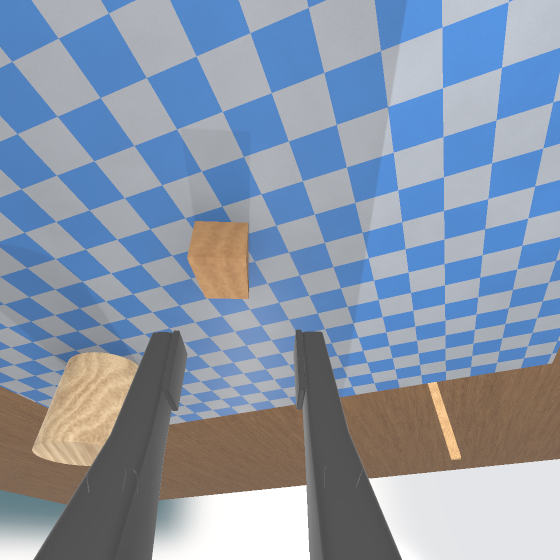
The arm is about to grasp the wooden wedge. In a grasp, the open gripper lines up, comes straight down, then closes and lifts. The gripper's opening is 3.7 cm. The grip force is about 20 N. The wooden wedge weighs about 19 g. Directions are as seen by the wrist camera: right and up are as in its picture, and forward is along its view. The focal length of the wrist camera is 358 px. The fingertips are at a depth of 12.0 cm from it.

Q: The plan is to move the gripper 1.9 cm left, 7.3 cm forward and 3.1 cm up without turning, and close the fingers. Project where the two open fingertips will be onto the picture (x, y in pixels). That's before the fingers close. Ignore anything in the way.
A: [185, 261] and [254, 261]

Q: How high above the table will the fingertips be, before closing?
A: 2.3 cm

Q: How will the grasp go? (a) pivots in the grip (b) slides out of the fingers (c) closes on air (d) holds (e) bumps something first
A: d

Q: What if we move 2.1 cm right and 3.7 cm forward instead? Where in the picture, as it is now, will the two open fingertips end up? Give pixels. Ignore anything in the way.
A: [255, 327] and [339, 327]

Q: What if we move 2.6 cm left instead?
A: [107, 342] and [218, 341]

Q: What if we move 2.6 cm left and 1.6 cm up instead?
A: [106, 292] and [217, 292]

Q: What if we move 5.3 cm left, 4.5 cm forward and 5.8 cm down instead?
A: [95, 449] and [176, 448]

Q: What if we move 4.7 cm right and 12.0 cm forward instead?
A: [302, 311] and [357, 310]

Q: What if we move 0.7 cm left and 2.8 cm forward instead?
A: [186, 330] and [275, 330]

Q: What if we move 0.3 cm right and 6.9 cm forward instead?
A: [225, 319] and [295, 319]

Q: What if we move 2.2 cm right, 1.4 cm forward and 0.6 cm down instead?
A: [253, 352] and [351, 352]
